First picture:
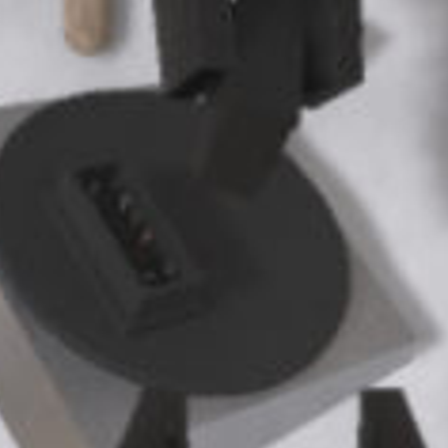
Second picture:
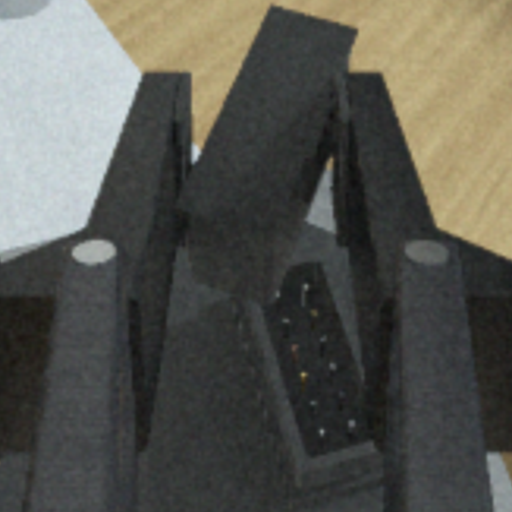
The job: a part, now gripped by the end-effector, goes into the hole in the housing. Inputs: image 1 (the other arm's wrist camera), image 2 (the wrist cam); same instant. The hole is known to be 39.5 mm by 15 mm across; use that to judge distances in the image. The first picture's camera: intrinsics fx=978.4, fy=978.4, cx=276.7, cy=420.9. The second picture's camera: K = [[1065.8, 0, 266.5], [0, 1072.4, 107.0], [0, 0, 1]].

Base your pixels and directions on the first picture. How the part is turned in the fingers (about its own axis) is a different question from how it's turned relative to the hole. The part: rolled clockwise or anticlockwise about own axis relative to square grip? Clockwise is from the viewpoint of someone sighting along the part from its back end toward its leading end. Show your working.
Across its leading end, its midline runs from (199, 120) to (260, 140)
Square in the fingers, that would run from (200, 128) to (259, 132)
So it's rolled about 20° clockwise
Answer: clockwise

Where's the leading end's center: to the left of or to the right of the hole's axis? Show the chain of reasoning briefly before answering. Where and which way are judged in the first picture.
Leading end at (230, 130), hole at (134, 223)
Gap along the axis ≈ 44.7 mm
Pushed straight in, it lands at (172, 252)
Its miss has a component of 46.7 px to the right
Scale that way ≈ 3.91 px/mm
Offset = 46.7 / 3.91 = 11.9 mm
Answer: right

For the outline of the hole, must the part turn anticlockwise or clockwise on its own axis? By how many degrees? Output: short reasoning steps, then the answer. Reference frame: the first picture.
Across its leading end, its midline runs from (199, 120) to (260, 140)
Matched to the hole, that would run from (203, 135) to (255, 125)
So it's rolled about 36° clockwise
Answer: 36° anticlockwise

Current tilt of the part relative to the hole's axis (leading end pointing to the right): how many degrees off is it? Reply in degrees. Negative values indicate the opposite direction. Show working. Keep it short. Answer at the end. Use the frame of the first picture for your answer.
Leading end at (230, 130)
20 mm back along its center line: (261, 61)
If it were straight, that would be at (262, 61)
The difference has a component of 1.2 px to the left
At about 4.87 px/mm, that's 1.2 / 4.87 = 0.2 mm
Its back end leans asin(0.2 / 20) = 1° that way, so its leading end points to the right
Answer: 1

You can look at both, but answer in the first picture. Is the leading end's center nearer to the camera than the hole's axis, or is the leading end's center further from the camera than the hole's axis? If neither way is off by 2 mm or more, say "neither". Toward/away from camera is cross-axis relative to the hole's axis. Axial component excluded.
nearer

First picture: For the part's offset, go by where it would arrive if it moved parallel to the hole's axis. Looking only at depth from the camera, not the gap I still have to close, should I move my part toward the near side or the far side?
Toward the far side.
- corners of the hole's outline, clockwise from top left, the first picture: (73, 171), (122, 161), (194, 276), (146, 289)
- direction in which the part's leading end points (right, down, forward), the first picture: [-0.37, 0.48, 0.80]
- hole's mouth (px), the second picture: (313, 353)
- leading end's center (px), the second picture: (270, 195)
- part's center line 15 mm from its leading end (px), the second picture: (271, 147)
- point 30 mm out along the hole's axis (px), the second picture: (318, 285)
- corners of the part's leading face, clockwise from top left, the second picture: (270, 96), (346, 119), (271, 309), (187, 280)
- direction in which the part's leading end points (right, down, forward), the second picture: [0.00, 0.58, 0.81]
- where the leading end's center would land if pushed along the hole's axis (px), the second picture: (272, 309)
